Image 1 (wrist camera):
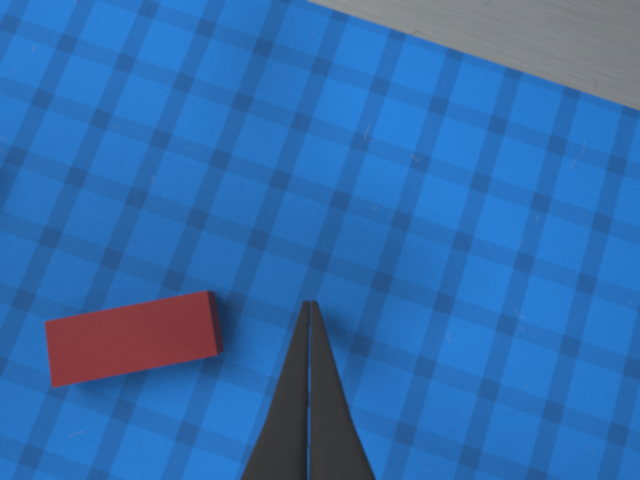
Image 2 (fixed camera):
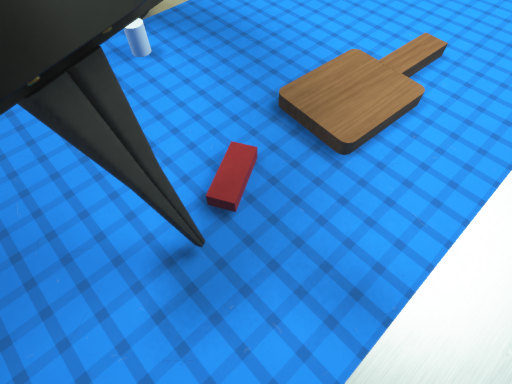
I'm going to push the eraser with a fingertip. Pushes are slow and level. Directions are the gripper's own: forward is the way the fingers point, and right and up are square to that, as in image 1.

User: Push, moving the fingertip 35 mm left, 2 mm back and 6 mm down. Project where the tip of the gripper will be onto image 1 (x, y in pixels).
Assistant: (206, 324)

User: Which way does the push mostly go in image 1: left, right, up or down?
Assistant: left

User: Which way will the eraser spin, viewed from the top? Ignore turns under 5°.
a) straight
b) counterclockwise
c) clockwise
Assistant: a

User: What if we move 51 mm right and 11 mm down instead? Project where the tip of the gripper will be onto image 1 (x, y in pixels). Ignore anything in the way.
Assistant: (455, 337)
